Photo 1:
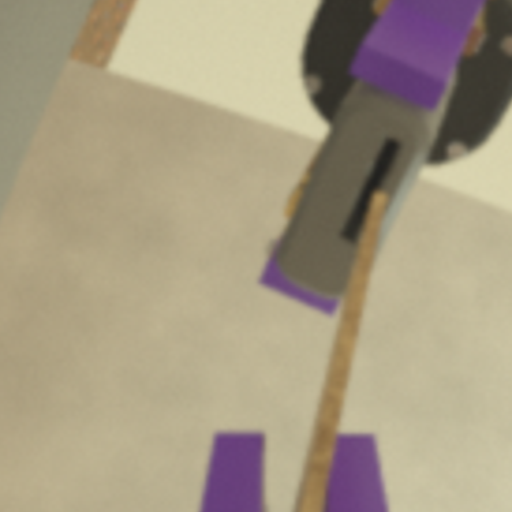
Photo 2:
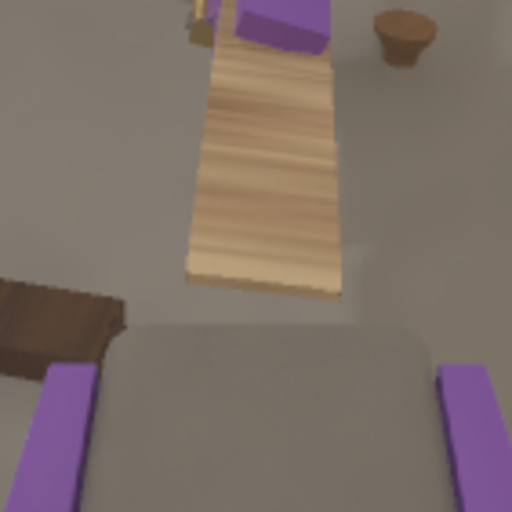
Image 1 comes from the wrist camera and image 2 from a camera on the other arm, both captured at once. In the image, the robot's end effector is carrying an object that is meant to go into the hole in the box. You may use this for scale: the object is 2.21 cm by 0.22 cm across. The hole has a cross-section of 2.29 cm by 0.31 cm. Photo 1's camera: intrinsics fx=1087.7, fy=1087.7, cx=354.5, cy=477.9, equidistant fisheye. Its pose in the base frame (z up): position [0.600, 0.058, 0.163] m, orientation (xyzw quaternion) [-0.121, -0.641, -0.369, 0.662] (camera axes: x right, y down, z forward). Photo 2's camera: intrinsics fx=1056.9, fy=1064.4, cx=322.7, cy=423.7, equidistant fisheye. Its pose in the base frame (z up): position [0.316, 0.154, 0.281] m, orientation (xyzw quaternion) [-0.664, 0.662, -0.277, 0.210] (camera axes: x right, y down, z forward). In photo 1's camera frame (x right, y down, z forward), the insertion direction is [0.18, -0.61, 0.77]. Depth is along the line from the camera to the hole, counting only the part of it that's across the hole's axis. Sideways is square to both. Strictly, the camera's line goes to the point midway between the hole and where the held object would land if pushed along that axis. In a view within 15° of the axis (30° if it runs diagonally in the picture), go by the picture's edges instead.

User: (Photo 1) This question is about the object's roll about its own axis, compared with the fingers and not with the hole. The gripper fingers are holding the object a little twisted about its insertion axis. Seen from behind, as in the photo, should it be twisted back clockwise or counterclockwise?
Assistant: Counterclockwise

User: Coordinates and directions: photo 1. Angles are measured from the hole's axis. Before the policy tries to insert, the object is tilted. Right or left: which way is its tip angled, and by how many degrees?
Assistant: Left, 4.2 degrees

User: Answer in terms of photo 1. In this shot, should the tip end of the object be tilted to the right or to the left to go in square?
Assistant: It should be tilted to the right.

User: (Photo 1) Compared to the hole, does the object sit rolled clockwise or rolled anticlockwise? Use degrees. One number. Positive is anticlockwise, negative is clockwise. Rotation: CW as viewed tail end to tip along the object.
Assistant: 8.3

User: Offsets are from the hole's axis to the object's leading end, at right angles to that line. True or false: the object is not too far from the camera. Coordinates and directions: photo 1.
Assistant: False

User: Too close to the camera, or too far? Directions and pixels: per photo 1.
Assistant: Too far.
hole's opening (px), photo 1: (369, 192)
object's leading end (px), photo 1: (365, 245)
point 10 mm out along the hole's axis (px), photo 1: (359, 214)
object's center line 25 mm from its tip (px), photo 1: (349, 315)
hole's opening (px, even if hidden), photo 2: (301, 353)
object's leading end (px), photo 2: (263, 287)
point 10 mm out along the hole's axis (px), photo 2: (299, 308)
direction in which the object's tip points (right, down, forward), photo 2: [0.02, 0.75, -0.67]
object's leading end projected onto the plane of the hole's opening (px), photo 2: (263, 333)
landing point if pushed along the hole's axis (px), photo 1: (375, 222)

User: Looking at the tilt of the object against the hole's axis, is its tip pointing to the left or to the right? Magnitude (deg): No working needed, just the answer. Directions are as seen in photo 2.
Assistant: left, 1.1°
